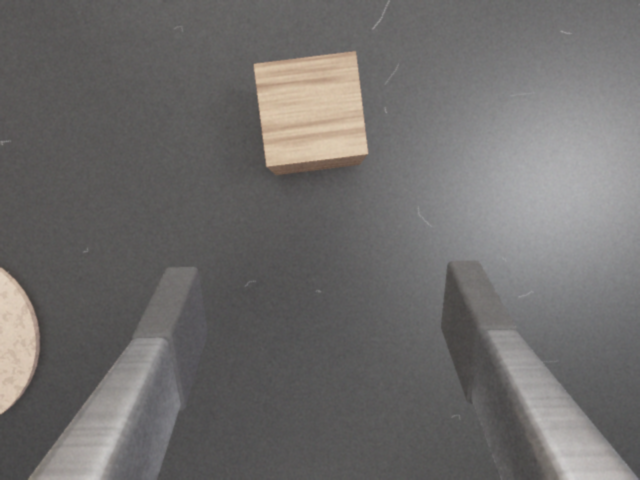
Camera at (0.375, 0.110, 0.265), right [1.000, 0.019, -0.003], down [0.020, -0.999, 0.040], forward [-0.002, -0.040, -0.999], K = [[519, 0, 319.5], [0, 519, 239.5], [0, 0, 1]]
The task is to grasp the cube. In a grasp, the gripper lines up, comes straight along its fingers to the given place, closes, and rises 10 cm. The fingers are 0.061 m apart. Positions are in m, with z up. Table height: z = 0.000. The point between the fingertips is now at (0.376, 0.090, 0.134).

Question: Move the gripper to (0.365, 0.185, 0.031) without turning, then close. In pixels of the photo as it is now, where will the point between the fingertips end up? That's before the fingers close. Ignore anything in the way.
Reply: (303, 51)

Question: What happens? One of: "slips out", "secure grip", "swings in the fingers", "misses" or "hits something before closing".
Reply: secure grip

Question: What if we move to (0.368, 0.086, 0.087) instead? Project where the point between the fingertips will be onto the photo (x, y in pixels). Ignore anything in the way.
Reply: (298, 288)

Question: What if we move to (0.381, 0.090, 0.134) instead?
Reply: (344, 299)
